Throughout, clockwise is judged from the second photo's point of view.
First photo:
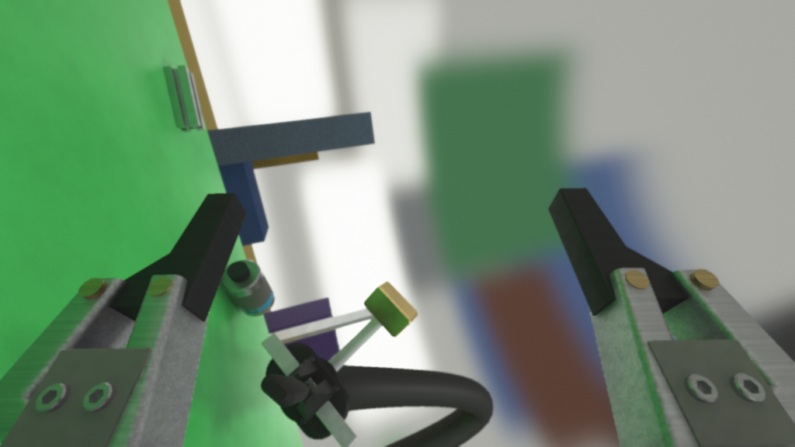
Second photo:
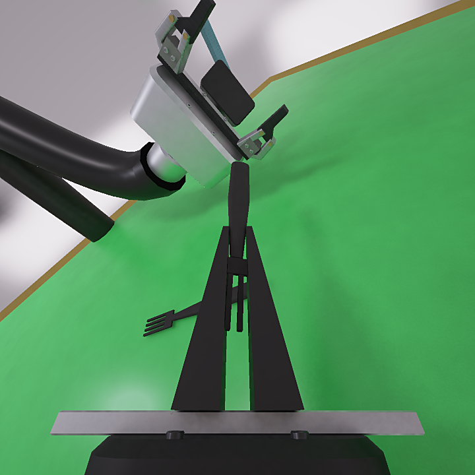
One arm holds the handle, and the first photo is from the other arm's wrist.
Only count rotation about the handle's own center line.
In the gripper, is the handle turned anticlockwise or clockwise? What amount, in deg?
10° clockwise
